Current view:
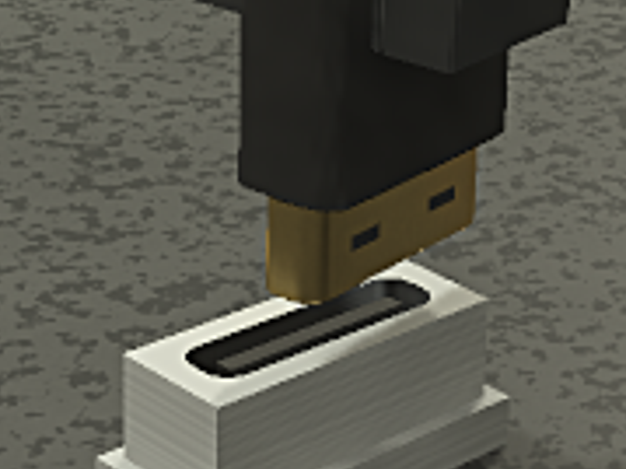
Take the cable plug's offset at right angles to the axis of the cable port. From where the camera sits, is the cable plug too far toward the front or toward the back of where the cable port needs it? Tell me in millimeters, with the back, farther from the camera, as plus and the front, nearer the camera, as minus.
+3.1 mm
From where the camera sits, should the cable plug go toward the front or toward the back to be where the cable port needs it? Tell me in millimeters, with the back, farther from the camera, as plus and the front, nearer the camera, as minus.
-3.1 mm
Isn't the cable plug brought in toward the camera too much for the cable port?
No
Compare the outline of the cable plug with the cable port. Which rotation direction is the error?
Counterclockwise
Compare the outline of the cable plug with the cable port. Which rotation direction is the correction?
Clockwise
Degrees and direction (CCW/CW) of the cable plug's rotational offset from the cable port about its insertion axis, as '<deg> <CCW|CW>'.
10 CCW
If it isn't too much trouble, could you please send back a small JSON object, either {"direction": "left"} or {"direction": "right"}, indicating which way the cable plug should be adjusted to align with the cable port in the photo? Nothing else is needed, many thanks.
{"direction": "left"}
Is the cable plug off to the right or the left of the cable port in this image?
The right
